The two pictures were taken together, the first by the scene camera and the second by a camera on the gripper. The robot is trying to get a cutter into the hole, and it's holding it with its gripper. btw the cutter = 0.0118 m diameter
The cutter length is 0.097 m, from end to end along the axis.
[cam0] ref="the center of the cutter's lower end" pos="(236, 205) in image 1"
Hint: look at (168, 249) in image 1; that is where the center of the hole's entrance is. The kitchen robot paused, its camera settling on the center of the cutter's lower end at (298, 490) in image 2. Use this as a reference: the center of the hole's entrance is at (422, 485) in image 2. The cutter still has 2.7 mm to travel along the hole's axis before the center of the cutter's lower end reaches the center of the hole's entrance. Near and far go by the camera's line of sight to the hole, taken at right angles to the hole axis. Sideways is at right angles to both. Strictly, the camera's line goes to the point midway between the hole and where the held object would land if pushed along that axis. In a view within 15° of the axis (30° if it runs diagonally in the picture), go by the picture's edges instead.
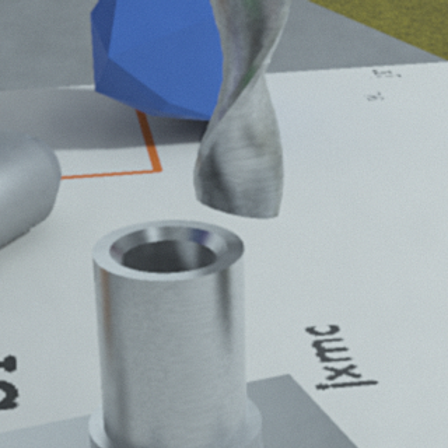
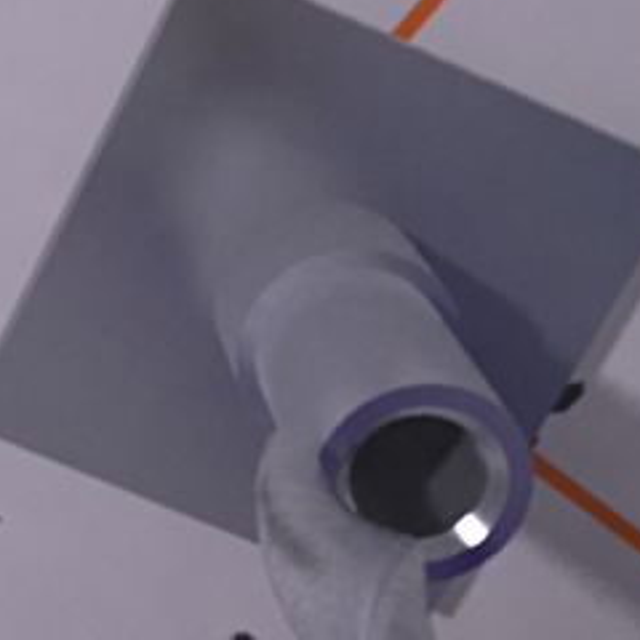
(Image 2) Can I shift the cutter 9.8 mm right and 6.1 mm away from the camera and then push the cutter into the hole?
No. Tilt the cutter's tail end 4.7° left and 5.2° away from the camera, pivoting on its leading end. Then make that move, and guide it straight in.
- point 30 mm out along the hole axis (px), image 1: (158, 15)
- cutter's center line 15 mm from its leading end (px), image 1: (242, 98)
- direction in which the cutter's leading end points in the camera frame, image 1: [-0.04, 0.81, 0.58]
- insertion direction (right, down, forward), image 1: [0.02, 0.87, 0.49]
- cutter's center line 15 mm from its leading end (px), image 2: (348, 572)
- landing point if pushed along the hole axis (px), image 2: (291, 474)
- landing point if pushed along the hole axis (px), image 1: (237, 225)
